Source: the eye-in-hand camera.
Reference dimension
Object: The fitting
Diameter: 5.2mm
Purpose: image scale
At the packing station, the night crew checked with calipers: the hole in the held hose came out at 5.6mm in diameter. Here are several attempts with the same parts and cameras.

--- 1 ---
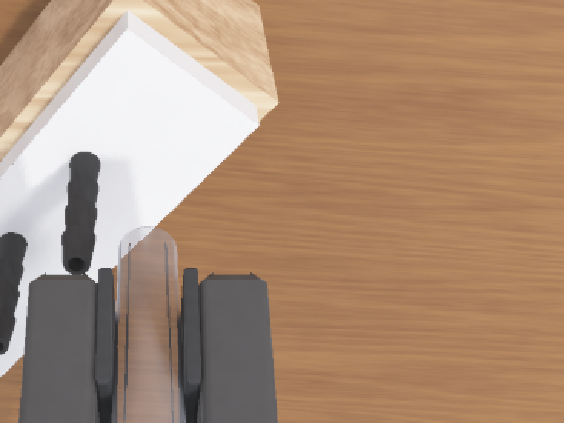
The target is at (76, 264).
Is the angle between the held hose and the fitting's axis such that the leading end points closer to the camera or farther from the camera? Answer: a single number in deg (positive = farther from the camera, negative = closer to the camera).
6.4

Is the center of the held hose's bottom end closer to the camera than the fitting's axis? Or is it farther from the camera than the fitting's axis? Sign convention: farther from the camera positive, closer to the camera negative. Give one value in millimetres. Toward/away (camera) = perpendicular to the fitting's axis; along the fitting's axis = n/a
-4.0

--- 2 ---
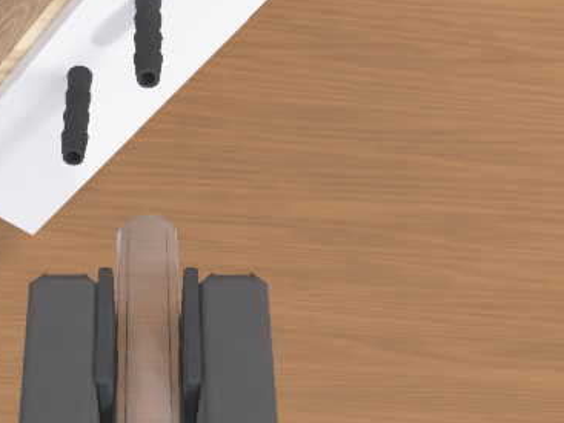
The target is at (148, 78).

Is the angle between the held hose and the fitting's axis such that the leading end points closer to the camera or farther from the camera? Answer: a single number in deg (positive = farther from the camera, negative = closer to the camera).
2.7

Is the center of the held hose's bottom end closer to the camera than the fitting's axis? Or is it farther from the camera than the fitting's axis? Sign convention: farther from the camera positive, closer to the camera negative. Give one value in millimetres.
0.0

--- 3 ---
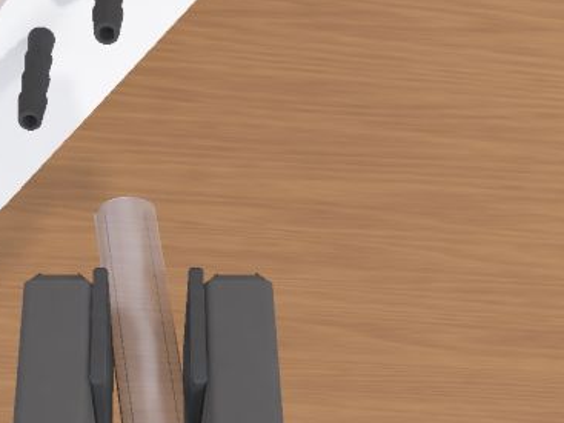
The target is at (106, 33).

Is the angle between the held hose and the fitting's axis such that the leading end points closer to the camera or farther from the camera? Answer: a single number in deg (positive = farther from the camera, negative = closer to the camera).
-14.9

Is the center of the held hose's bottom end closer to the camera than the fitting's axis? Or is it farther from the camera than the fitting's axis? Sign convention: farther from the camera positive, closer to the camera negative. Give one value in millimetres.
6.0

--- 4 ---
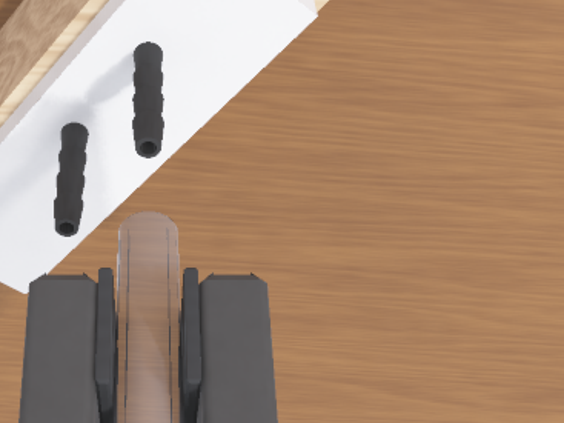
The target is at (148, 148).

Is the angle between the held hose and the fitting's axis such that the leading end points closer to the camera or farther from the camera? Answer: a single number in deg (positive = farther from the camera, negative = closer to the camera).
0.0

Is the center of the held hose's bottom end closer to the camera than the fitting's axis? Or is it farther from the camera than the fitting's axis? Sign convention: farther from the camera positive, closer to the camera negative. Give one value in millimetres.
0.0

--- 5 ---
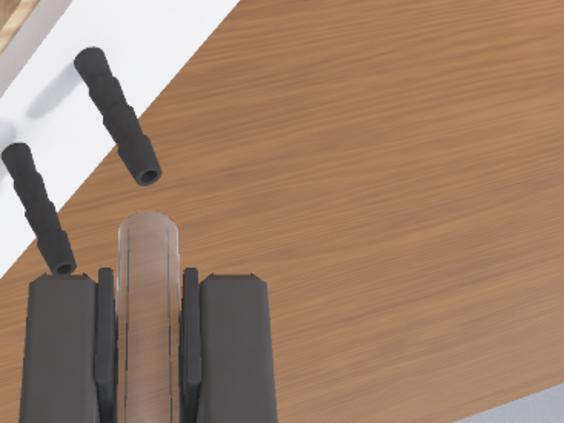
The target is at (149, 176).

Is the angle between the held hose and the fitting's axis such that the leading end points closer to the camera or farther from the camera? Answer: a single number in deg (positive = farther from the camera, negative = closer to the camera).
17.1
